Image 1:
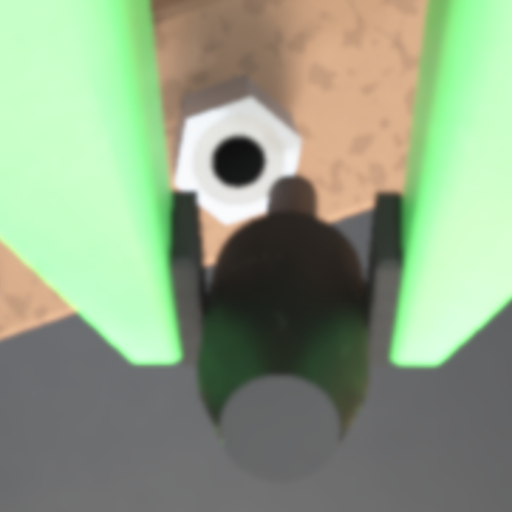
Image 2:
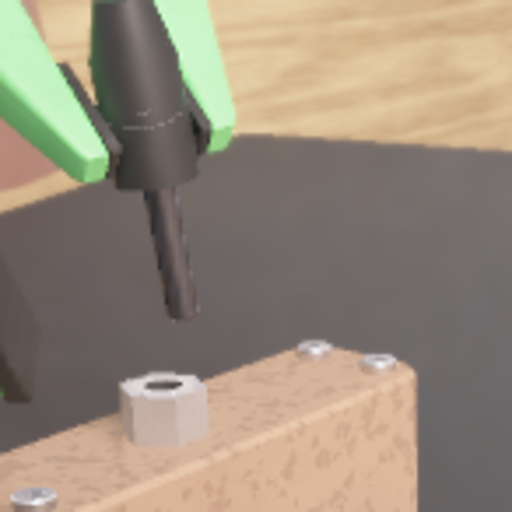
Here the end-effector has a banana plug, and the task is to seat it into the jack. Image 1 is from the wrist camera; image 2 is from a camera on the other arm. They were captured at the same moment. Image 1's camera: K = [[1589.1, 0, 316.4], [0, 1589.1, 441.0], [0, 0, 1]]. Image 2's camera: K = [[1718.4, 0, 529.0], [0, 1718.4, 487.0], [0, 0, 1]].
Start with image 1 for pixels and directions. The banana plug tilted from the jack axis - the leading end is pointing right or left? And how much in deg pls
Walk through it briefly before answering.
Leading end at (292,195)
30 mm back along its center line: (283,357)
If it were straight, that would be at (348,360)
The difference has a component of 61.4 px left
At about 16.04 px/mm, that's 61.4 / 16.04 = 3.8 mm
Its tail end leans asin(3.8 / 30) = 7° that way, so its leading end points right
Final answer: 7° right
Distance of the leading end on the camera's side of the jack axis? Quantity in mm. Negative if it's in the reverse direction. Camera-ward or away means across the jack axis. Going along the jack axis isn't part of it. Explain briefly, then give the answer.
Image 1: leading end at (292,195), jack at (238,161)
Image 2: leading end at (184,318), jack at (163,385)
Let g be the gap along the axis, d the offset away from image 1's camera, and s the offset to the right in image 1
s ≈ 3.4 mm
In image 1 it looks 3.6 mm out along the axis: 0.33 g + 0.94 d - 0.04 s = 3.6
In image 2 it looks 8.3 mm out along the axis: 0.95 g - 0.22 d + 0.2 s = 8.3
Solving: g = 8.3 mm, d = 1.1 mm
Final answer: -1.1
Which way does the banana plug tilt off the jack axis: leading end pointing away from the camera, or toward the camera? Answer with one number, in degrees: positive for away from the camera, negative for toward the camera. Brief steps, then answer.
If it were straight, the banana plug would be seen about 21° from end-on
It's seen about 19° from end-on
Its tail end leans 21 - 19 = 2° toward the camera, so its leading end points away from the camera
Final answer: 2
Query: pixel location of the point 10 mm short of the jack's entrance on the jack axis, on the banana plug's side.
(249,203)
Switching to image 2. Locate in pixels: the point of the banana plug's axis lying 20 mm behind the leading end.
(154,163)
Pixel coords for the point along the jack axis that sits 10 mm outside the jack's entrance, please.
(157,308)
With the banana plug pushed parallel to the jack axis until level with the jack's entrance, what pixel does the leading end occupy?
(188,380)
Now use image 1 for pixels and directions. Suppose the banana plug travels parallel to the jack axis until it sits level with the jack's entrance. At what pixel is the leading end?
(281,161)
